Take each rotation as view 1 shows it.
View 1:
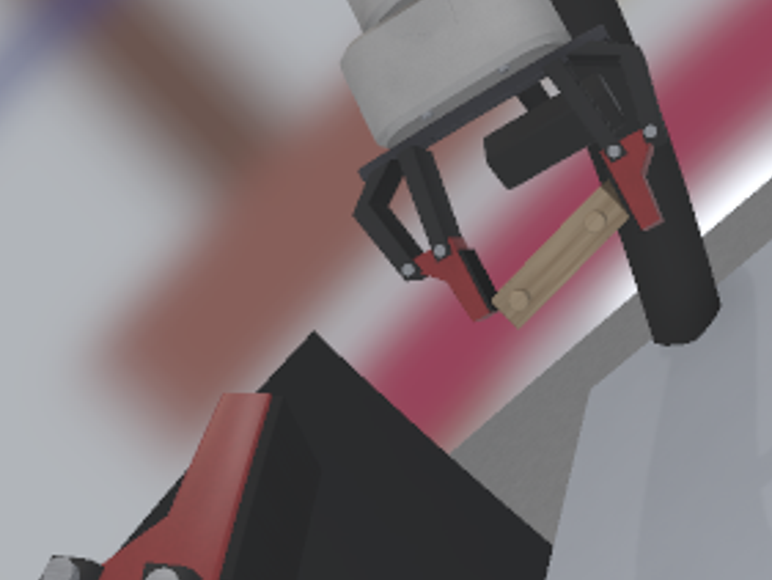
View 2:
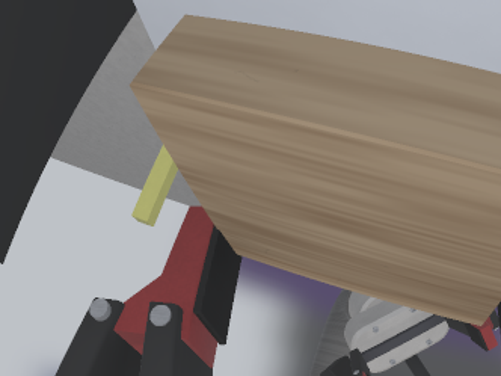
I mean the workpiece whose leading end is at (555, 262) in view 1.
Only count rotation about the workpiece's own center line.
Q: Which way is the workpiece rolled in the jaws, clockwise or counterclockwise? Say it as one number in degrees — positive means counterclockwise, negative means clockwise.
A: 17
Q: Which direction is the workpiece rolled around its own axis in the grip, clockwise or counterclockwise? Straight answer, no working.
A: Counterclockwise
